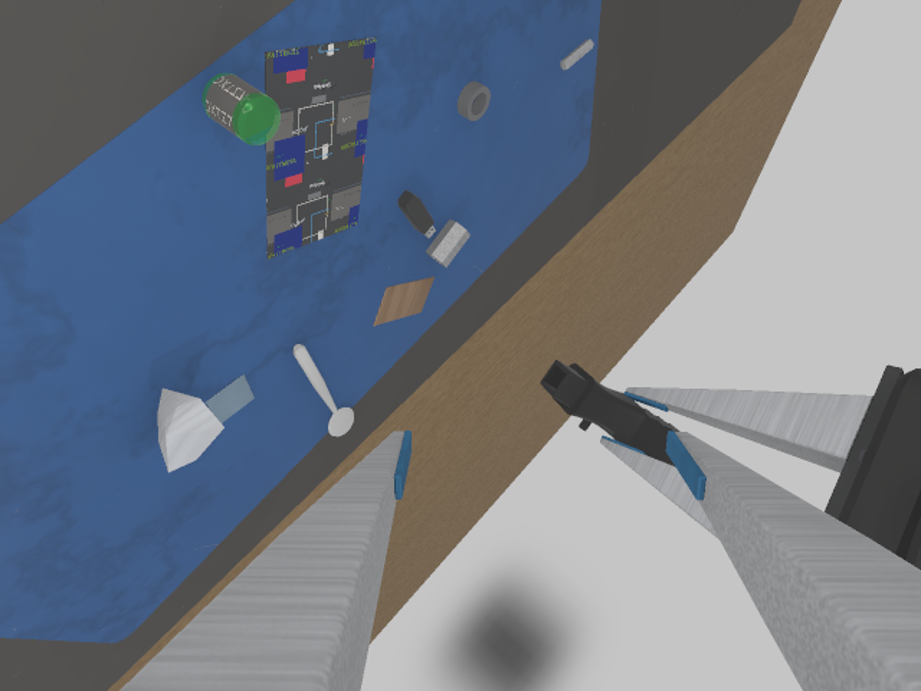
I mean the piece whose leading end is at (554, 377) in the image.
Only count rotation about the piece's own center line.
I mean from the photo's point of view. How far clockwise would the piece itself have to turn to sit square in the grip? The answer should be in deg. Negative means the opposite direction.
-18
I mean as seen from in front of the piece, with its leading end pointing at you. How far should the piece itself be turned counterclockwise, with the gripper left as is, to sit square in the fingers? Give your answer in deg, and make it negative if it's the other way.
18
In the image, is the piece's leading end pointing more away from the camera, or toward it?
Toward
